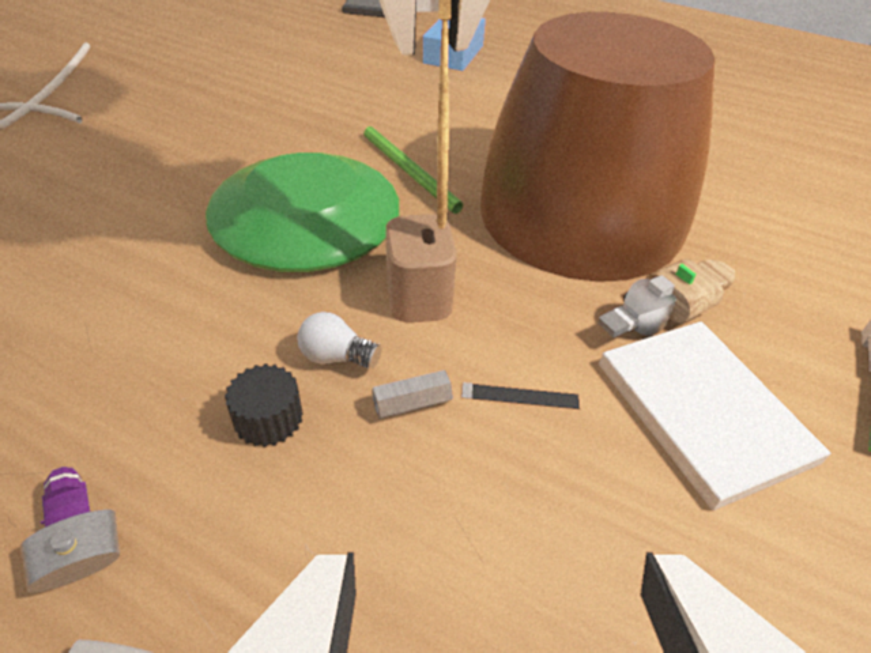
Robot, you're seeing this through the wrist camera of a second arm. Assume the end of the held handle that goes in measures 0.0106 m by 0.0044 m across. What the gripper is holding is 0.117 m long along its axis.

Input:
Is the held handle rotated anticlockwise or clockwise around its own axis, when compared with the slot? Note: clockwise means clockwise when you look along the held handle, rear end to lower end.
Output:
clockwise
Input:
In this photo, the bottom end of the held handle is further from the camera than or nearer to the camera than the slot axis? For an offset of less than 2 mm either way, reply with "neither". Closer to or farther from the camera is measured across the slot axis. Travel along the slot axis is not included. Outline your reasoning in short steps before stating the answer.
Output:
Lower end at [441, 225], slot at [428, 236]
Gap along the axis ≈ 6.1 mm
Pushed straight in, it lands at [440, 235]
Its miss has a component of 1.0 px further from the camera
Scale that way ≈ 1.33 px/mm
Offset = 1.0 / 1.33 = 0.8 mm
Answer: neither
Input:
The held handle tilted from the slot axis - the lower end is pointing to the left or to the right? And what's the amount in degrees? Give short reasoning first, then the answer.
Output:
Lower end at [441, 225]
50 mm back along its center line: [443, 124]
If it were straight, that would be at [447, 123]
The difference has a component of 4.0 px to the left
At about 2.5 px/mm, that's 4.0 / 2.5 = 1.6 mm
Its rear end leans asin(1.6 / 50) = 2° that way, so its lower end points to the right
Answer: right, 2°
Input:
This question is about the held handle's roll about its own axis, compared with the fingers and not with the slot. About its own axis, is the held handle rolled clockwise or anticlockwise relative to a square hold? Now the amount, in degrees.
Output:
clockwise, 19°
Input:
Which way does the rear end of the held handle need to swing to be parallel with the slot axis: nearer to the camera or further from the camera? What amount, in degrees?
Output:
0°
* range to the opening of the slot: 29.8 cm
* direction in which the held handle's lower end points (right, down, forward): [-0.01, 0.69, 0.72]
